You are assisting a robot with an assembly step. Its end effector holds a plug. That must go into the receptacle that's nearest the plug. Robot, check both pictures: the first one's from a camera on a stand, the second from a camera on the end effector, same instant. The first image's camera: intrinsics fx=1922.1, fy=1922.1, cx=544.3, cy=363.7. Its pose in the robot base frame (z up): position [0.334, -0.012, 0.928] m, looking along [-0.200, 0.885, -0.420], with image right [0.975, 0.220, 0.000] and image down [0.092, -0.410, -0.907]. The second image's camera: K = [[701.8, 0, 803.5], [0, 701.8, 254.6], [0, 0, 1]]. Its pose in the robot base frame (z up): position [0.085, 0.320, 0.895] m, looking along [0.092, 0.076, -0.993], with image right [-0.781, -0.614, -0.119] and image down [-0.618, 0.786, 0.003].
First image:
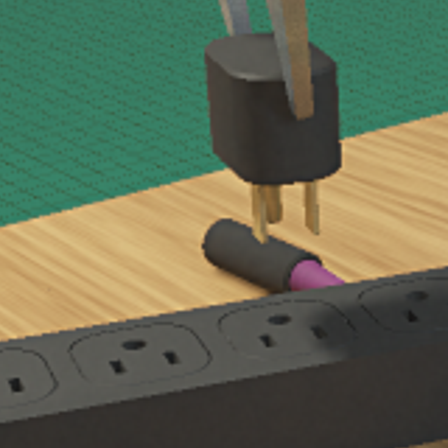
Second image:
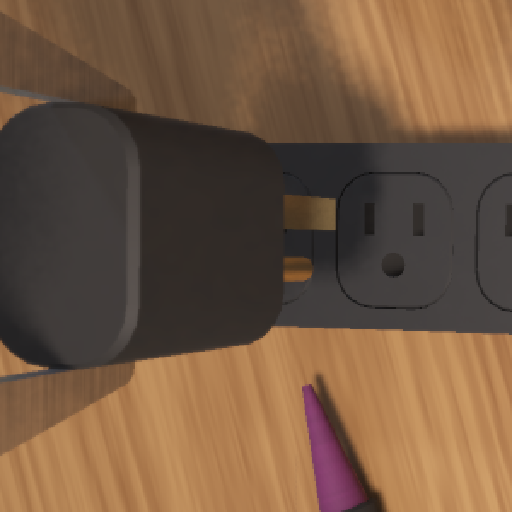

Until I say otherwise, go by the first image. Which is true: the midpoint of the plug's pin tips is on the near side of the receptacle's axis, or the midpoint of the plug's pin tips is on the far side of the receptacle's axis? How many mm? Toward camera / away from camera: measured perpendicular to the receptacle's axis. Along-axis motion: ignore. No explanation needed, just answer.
Far side, 0.3 mm
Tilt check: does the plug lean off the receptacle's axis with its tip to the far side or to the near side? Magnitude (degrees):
0 degrees
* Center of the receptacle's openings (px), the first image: [287, 328]
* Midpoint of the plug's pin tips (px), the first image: [280, 228]
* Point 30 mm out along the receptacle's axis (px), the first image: [279, 212]
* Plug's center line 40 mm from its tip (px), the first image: [270, 64]
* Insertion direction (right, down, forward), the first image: [0.00, 0.91, 0.42]
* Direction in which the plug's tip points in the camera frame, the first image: [0.00, 0.91, 0.42]
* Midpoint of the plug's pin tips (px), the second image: [304, 239]
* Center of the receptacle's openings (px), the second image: [393, 240]
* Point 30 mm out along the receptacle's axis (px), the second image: [286, 237]
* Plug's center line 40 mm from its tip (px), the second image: [78, 236]
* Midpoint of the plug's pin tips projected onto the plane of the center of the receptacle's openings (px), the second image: [393, 241]
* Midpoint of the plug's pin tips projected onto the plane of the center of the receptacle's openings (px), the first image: [286, 328]
